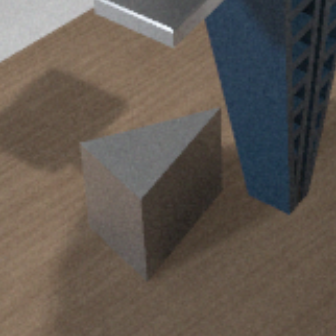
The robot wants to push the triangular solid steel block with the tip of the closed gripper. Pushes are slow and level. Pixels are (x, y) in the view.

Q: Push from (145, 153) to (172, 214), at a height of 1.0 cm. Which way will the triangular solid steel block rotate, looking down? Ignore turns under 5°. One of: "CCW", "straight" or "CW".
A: CW

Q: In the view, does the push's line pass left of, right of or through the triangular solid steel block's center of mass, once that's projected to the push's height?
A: Right of it
